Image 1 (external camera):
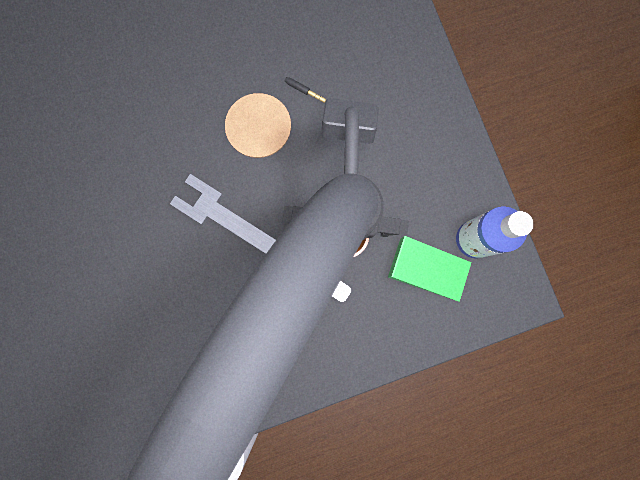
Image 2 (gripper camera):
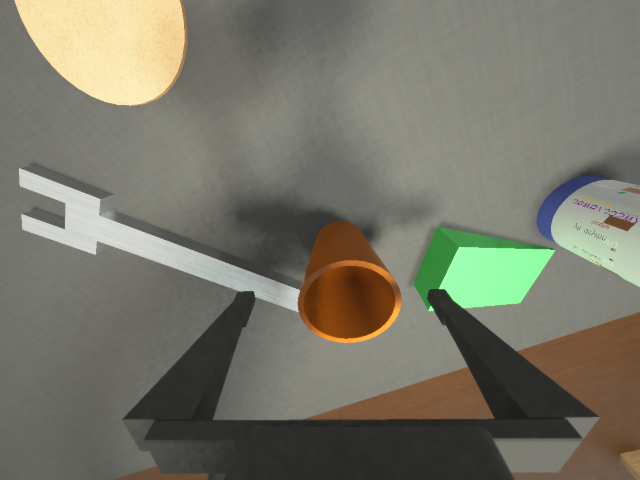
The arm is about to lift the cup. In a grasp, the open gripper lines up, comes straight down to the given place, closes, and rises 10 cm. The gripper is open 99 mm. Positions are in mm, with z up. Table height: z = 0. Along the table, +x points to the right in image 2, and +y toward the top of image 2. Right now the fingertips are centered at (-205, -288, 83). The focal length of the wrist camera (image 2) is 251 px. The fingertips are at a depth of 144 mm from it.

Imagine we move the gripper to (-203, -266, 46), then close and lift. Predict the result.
A finger catches its edge, and pushes it aside.
